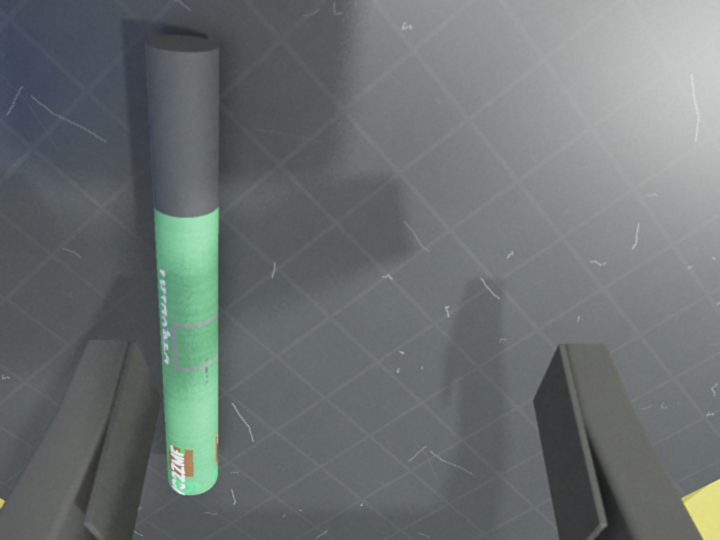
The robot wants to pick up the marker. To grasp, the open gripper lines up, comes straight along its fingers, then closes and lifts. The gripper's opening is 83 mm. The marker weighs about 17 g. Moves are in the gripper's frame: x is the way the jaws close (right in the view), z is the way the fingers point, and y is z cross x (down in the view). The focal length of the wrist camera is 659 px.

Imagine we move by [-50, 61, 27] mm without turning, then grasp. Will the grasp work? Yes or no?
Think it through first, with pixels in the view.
Open fingertips: [47, 394] and [319, 396]
Their height above the table: 8 mm
Way in: clear.
The fingers overlap it by 13 mm from their tips.
Width at the pads: 17 mm
Once gripped, the pads press on it head-on.
Weight: about 17 g
Center of mass: [188, 300]
The pads can hold that.
Answer: Yes

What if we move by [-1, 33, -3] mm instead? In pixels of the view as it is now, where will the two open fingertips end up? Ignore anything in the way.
[175, 452] and [513, 453]

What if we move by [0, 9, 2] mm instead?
[161, 384] and [533, 386]
